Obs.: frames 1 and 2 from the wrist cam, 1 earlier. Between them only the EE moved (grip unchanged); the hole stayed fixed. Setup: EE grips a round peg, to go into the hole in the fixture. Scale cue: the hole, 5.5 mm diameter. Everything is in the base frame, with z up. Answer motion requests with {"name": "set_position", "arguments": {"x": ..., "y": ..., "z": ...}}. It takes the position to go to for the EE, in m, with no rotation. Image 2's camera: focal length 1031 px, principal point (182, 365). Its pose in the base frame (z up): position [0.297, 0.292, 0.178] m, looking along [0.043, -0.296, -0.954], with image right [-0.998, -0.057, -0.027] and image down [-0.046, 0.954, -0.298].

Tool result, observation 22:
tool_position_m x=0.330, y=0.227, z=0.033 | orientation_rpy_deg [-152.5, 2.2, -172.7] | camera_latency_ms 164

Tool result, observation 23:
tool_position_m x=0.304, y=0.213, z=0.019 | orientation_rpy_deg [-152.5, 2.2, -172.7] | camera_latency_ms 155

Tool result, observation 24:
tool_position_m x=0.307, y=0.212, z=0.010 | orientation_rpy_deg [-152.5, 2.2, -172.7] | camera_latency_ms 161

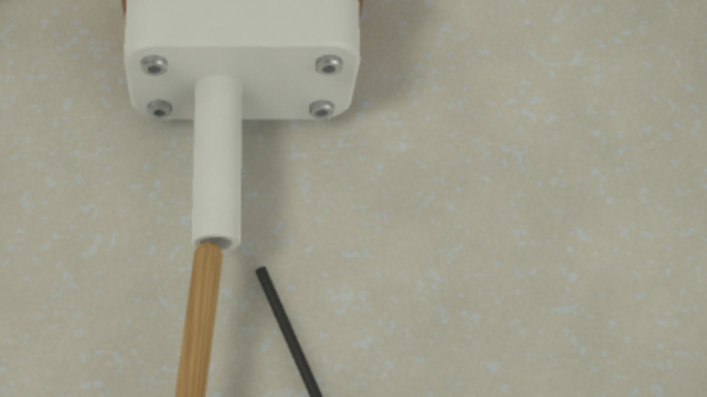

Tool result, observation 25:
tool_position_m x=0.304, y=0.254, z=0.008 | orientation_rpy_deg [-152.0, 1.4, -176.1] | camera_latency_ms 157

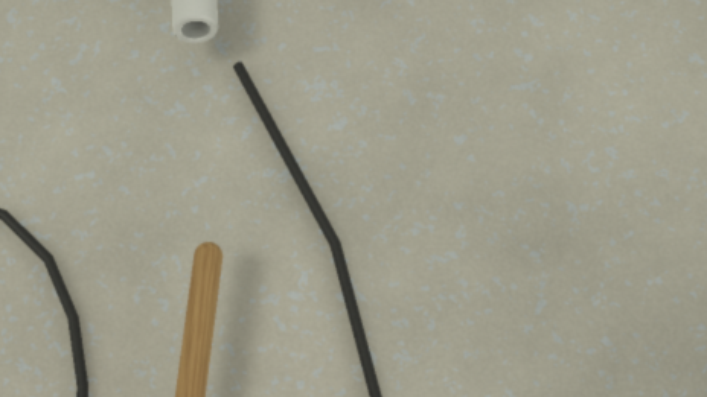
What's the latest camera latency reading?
157 ms
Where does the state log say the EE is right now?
x=0.304, y=0.254, z=0.008
